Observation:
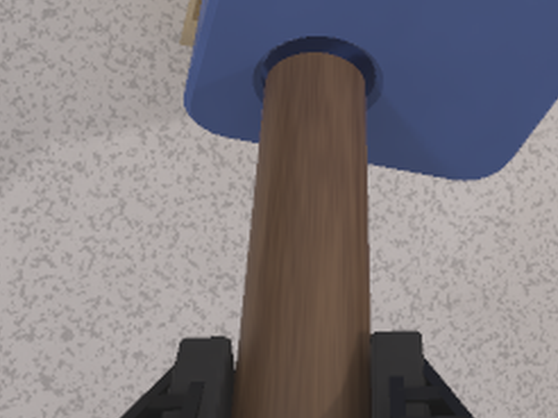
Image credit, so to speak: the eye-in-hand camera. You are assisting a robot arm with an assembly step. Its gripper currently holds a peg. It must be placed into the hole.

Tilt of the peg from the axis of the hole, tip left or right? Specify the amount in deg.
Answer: 0 degrees
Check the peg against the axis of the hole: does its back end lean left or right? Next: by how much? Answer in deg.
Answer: 0 degrees
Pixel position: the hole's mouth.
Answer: [318, 83]
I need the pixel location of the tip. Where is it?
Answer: [315, 87]
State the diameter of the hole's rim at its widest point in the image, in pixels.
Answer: 116 px
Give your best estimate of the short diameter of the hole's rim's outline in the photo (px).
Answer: 78 px
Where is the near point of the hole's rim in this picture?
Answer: [319, 41]
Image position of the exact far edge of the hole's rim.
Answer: [317, 120]
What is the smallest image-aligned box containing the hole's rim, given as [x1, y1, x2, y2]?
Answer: [260, 42, 376, 120]
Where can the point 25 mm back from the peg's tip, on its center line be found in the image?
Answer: [310, 212]
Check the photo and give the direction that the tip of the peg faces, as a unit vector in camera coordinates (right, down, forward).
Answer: [-0.01, -0.69, 0.73]
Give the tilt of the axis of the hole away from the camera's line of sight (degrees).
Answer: 47 degrees
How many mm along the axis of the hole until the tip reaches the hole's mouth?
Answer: 1.4 mm
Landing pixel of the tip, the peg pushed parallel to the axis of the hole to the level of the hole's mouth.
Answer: [315, 81]
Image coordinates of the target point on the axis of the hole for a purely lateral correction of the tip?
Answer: [318, 89]
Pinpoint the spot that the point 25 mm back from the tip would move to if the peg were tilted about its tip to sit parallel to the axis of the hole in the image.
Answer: [311, 212]
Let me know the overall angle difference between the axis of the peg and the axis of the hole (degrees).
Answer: 0 degrees
